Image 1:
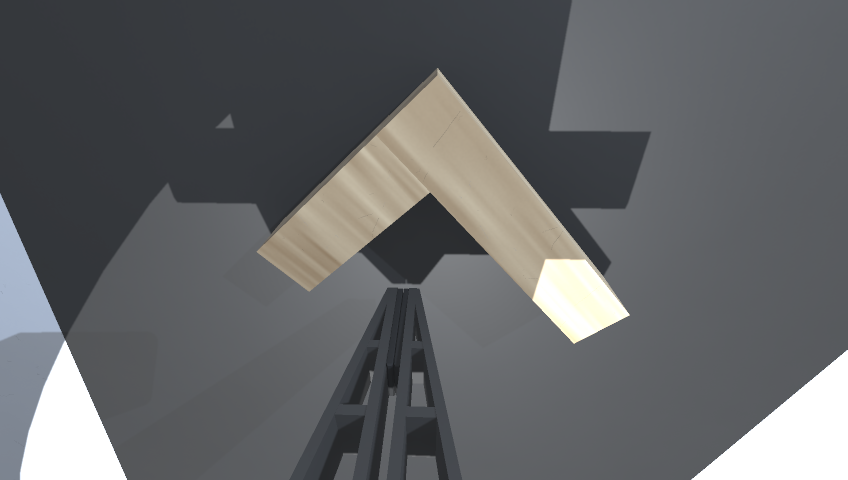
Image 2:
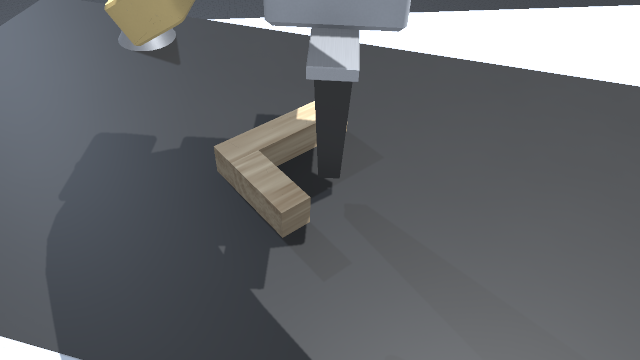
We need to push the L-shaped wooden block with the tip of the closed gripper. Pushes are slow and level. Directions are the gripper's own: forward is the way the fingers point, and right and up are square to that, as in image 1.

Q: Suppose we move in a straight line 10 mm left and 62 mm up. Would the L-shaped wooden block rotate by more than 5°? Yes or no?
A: Yes

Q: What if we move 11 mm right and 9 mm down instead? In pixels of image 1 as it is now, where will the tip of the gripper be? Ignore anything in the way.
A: [435, 323]

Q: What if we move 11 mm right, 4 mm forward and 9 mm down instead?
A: [435, 314]

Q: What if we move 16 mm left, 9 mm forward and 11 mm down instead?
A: [366, 308]
